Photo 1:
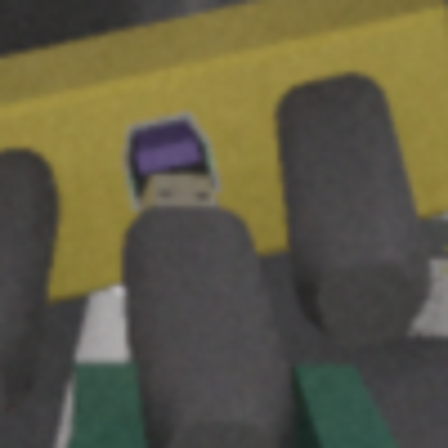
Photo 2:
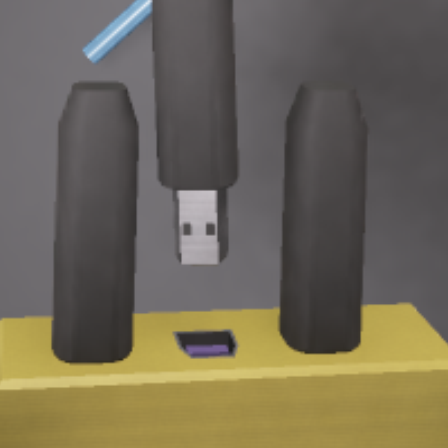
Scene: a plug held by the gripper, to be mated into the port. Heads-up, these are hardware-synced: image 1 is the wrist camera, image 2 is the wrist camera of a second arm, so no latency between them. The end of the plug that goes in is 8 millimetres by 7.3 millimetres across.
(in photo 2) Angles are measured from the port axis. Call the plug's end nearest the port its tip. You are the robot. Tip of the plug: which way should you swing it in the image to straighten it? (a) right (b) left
b
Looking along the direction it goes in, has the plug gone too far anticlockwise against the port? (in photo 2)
No
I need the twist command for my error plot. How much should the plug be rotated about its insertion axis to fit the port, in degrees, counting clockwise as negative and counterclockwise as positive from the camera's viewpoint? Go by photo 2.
15°
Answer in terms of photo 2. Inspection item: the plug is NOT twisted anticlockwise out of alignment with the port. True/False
True
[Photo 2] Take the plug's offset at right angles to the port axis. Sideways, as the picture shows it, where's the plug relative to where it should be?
Too far left
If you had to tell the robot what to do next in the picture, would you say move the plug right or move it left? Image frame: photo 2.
I'd say move it right.
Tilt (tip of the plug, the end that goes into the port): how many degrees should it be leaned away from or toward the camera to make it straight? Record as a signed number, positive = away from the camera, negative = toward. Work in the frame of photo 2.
-4°
